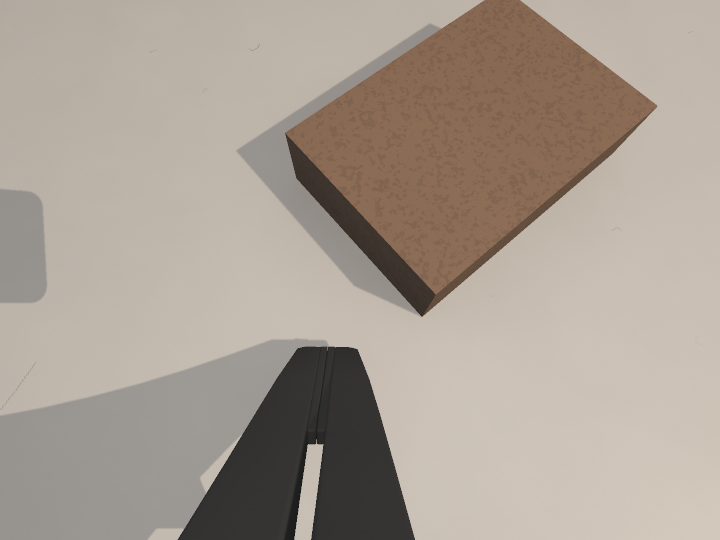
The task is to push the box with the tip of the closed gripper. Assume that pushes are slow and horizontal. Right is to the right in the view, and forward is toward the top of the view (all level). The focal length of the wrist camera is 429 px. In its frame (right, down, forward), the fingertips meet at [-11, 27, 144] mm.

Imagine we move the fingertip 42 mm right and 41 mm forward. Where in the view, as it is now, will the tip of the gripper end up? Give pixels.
[445, 239]

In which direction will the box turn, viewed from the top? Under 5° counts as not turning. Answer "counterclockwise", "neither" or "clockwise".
counterclockwise
